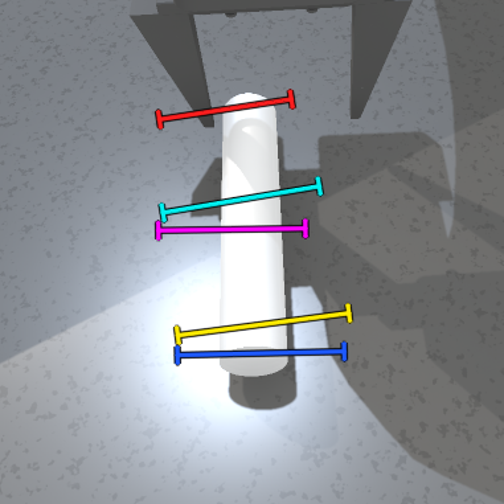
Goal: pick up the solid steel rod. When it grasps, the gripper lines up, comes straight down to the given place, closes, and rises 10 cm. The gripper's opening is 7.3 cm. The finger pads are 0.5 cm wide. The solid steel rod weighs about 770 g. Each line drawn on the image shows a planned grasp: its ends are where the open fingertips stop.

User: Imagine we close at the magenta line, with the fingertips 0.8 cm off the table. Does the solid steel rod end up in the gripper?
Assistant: Yes
